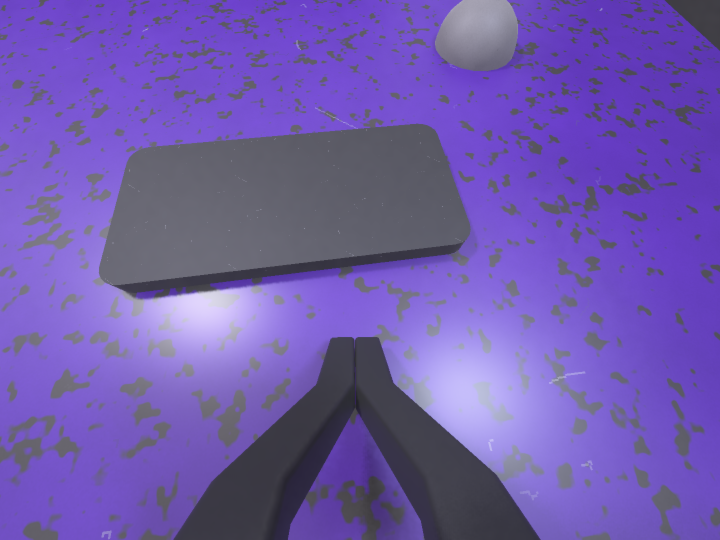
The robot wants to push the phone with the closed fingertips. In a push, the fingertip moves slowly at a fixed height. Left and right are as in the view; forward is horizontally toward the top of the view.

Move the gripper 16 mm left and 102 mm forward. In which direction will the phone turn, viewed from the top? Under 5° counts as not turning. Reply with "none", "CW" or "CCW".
CCW

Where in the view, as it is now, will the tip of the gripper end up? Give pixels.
(326, 156)

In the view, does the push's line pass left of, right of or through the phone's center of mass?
Right of it

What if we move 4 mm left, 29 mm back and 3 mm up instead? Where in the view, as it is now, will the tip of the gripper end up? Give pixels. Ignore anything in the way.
(342, 434)

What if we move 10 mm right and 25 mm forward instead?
(379, 290)
